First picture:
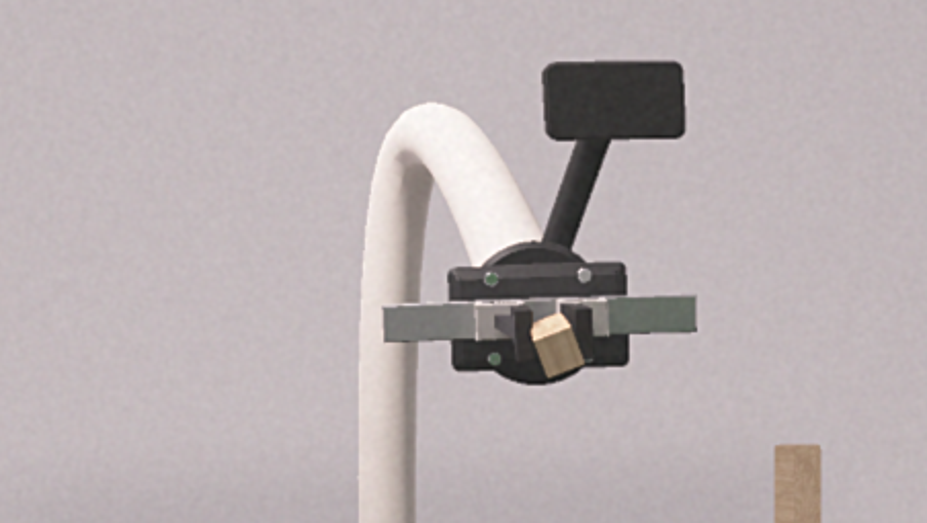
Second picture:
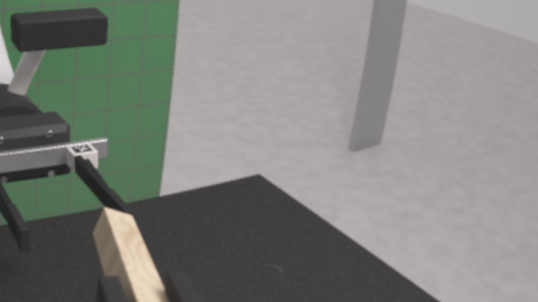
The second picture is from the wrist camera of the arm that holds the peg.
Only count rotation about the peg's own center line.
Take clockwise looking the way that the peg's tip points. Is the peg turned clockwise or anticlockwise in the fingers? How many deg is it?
clockwise, 19°
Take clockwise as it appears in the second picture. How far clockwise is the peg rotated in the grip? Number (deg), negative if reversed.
19
